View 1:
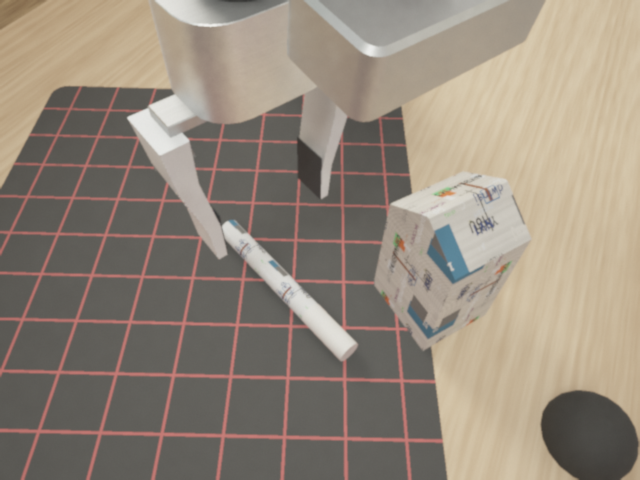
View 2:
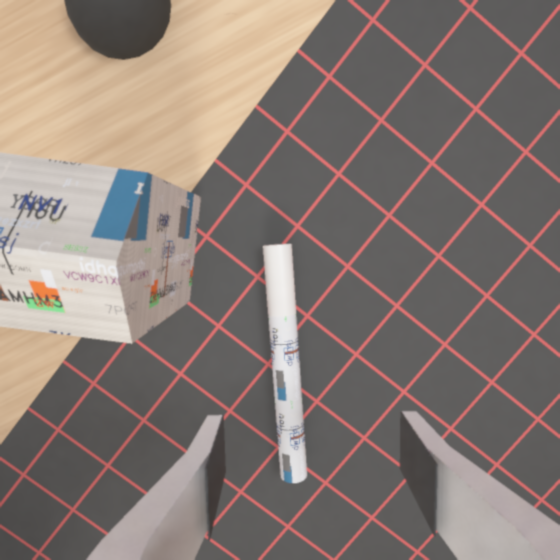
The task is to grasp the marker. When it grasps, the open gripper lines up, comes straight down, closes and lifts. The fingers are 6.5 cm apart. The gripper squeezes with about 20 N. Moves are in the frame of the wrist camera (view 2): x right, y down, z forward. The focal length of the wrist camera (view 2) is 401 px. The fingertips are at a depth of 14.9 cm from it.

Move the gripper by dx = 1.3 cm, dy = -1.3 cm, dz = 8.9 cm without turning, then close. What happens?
It's held firmly, and lifts cleanly.
